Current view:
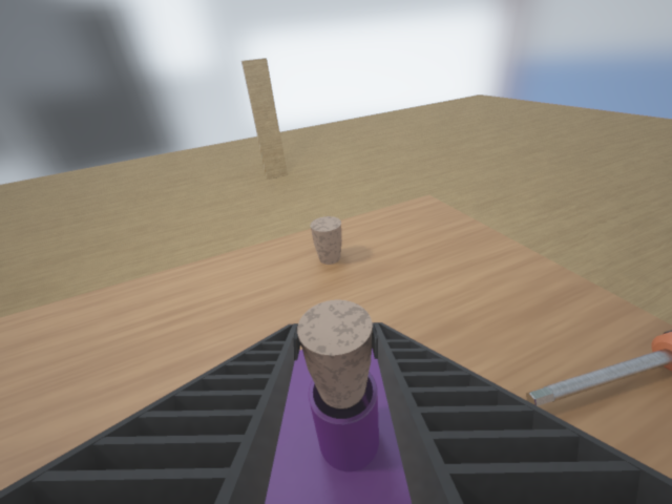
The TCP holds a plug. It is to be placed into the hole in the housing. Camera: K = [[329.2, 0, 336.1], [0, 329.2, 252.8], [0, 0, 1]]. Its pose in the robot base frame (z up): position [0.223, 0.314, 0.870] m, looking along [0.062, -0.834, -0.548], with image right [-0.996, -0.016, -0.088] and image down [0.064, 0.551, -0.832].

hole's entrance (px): [342, 389]
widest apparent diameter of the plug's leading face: 46 px
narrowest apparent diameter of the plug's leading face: 41 px
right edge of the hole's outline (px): [372, 385]
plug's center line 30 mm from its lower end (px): [335, 334]
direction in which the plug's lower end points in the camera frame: [0.08, 0.83, 0.55]
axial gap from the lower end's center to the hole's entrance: 0.0021 m
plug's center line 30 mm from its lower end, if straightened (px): [335, 334]
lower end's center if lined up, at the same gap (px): [342, 386]
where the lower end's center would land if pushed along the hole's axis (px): [342, 389]
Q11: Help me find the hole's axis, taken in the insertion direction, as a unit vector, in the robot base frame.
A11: [0.00, 0.00, -1.00]
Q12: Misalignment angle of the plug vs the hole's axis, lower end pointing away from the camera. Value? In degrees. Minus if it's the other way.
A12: 0
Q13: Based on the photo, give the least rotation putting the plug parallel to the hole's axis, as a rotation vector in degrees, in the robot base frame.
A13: [0, 0, 0]
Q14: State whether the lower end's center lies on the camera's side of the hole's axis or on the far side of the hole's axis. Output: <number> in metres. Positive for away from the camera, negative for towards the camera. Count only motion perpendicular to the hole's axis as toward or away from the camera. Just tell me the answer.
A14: 0.0000
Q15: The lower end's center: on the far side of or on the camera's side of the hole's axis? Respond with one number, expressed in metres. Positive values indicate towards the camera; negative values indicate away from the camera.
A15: 0.0000
